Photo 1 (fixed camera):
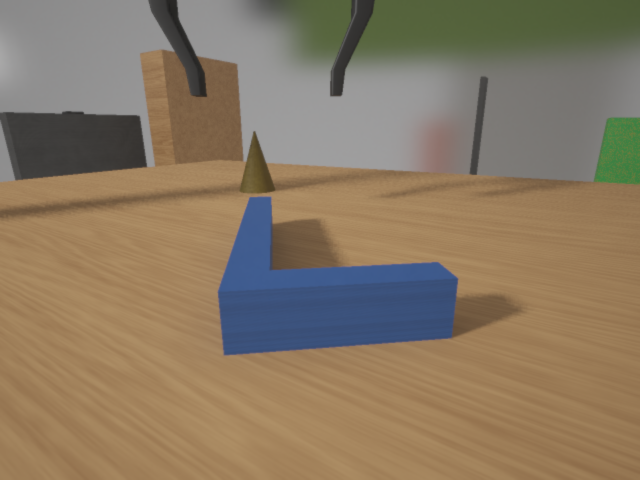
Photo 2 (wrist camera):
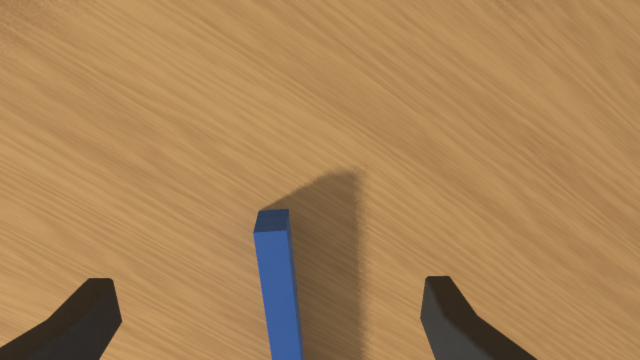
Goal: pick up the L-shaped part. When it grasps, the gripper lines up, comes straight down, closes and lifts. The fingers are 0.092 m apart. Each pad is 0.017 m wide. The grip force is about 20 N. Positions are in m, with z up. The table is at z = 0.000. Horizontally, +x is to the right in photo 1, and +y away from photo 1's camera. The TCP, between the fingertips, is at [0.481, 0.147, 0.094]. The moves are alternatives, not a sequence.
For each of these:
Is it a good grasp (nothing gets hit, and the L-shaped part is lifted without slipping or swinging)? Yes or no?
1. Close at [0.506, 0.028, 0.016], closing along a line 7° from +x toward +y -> Yes
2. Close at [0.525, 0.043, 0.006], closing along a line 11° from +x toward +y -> No
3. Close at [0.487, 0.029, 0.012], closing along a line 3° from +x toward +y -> Yes
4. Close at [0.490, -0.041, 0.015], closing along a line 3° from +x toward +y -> No
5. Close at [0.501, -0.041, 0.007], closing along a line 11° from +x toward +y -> No
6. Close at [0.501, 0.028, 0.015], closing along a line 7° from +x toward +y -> Yes
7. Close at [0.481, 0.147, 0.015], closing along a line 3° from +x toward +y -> No
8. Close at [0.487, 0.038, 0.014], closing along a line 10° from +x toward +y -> Yes
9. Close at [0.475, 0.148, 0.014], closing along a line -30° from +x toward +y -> No
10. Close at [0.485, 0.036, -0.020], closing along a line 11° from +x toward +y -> No
